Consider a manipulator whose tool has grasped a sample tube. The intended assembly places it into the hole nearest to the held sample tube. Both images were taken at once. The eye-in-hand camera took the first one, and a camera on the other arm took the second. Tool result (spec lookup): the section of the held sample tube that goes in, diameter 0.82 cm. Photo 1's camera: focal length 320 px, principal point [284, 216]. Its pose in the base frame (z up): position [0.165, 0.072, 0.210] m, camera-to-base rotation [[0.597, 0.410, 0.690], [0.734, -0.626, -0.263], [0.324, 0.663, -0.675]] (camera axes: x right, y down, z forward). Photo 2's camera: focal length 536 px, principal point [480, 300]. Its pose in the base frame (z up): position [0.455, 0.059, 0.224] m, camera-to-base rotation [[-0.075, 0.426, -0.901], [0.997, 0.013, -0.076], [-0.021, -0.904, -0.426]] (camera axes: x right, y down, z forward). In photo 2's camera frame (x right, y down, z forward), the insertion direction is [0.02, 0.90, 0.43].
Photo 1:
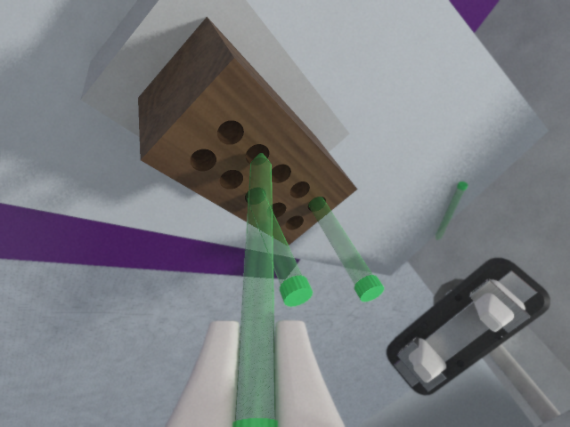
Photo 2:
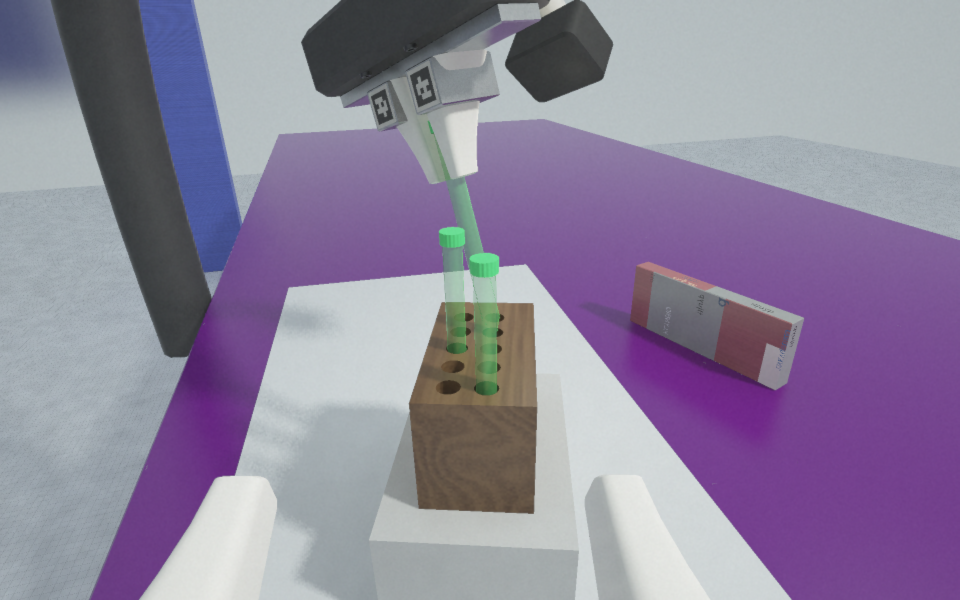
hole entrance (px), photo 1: [257, 155]
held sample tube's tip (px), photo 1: [261, 155]
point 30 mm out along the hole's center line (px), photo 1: [281, 202]
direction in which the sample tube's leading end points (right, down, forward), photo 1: [-0.04, -0.72, 0.70]
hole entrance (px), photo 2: [492, 332]
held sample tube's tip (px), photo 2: [494, 332]
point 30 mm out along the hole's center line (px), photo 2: [492, 272]
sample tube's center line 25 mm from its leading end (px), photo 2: [481, 281]
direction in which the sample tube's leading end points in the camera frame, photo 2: [0.25, 0.94, 0.24]
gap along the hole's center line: 0.4 mm
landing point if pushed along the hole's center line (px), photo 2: [494, 333]
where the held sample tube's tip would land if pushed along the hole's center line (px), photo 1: [260, 154]

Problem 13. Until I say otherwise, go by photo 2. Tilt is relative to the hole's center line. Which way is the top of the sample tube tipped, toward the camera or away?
away

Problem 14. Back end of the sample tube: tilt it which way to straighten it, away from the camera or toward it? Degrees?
Toward the camera, 10°

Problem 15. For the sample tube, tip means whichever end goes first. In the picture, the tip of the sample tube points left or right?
right

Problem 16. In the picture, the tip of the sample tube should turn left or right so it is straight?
left

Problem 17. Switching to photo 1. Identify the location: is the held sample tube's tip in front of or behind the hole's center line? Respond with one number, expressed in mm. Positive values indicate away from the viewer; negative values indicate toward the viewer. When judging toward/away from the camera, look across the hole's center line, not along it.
0.5
